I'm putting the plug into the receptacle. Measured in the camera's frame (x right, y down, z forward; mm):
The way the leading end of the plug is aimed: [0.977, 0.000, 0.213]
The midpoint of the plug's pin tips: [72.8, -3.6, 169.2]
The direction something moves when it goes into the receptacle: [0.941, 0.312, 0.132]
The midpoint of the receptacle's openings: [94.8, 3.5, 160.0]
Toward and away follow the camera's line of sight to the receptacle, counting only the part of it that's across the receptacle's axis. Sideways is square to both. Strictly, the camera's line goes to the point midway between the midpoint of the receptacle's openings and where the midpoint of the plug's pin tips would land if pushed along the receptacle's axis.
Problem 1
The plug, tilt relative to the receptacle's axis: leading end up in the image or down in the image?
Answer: up

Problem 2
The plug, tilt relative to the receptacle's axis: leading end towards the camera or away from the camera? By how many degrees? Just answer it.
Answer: 8 degrees away

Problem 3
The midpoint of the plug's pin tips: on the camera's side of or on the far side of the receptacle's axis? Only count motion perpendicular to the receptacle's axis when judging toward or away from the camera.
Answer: far side
